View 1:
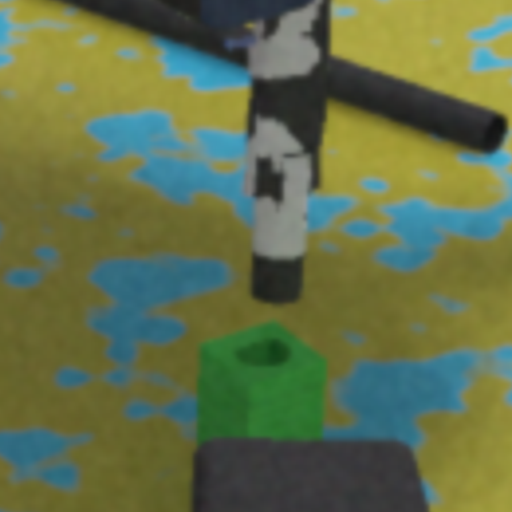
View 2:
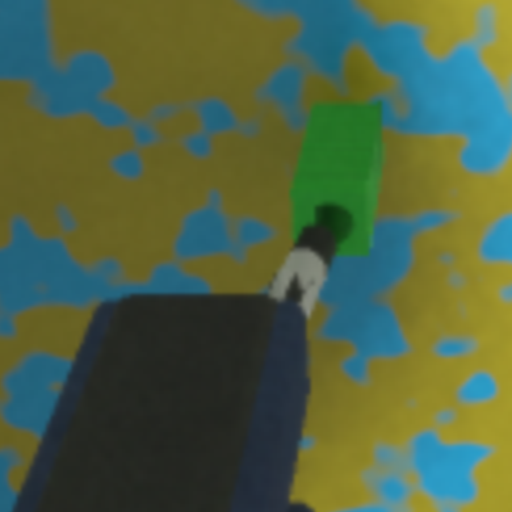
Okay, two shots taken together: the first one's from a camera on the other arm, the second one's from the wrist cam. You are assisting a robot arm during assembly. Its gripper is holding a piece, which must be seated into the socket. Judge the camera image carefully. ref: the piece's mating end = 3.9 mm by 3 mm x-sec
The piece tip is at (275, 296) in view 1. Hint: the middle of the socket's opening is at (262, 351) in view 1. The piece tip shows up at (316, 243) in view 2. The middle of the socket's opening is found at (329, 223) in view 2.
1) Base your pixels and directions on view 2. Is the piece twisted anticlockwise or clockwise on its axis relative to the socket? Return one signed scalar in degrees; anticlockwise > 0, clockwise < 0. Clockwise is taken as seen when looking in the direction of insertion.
0
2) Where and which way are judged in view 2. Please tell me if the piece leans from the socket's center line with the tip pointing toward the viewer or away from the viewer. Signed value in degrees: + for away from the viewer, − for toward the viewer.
+5
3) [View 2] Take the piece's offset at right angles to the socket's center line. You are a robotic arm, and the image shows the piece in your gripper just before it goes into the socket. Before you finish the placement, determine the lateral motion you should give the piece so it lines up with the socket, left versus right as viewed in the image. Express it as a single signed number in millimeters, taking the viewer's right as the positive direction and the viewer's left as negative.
+1 mm
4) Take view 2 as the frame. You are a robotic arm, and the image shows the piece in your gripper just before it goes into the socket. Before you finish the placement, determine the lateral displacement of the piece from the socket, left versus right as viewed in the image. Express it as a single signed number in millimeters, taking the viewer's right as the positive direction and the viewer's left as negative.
-1 mm
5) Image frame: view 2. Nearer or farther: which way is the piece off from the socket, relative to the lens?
Nearer
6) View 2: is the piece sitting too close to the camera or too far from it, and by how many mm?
too close to the camera, 1 mm
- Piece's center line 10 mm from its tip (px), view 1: (283, 165)
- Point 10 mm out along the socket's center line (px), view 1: (267, 232)
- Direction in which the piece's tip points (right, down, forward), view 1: [-0.02, 0.92, 0.39]
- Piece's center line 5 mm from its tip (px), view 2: (298, 280)
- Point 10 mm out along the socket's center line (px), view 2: (312, 310)
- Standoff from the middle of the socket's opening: 4 mm
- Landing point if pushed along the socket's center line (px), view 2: (323, 210)
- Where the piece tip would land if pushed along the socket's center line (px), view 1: (273, 343)
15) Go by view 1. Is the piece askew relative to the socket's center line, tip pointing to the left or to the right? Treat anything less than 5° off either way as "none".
none
